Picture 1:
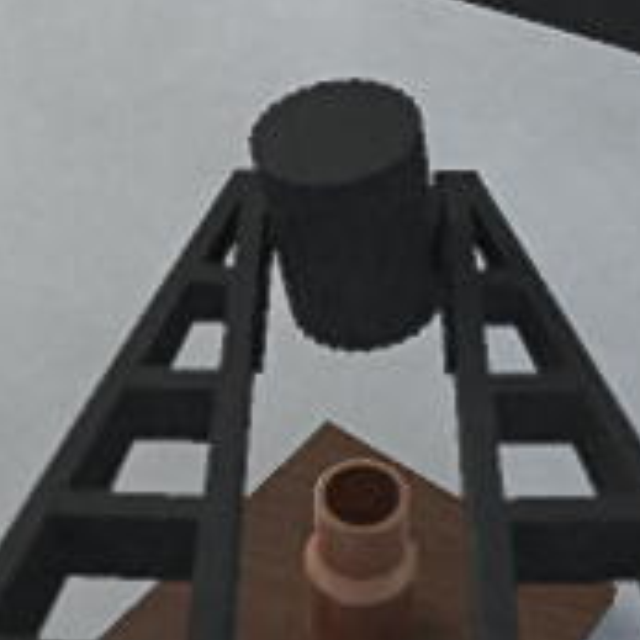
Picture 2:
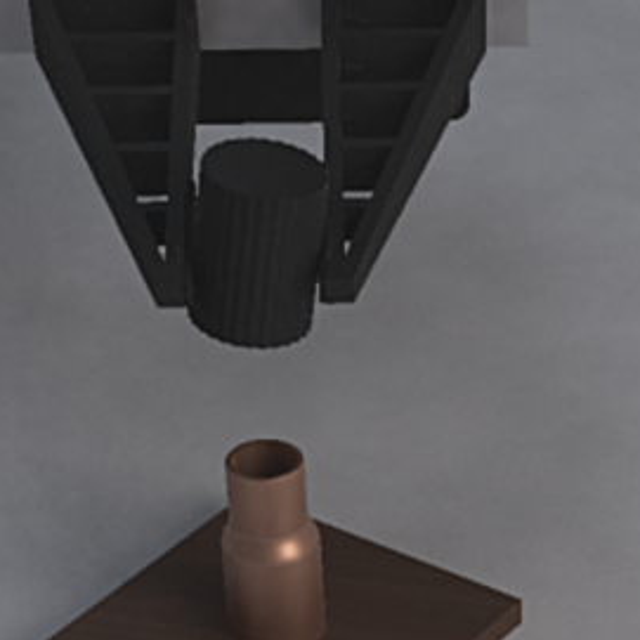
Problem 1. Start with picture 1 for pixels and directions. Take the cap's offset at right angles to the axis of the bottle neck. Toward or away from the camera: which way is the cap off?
Away from the camera
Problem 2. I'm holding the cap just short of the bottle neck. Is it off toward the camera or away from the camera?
It's off away from the camera.
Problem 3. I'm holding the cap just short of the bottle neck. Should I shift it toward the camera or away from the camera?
I should shift it toward the camera.
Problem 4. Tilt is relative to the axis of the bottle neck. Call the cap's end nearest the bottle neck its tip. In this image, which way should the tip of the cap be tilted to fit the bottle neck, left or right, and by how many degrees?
Left, 9 degrees
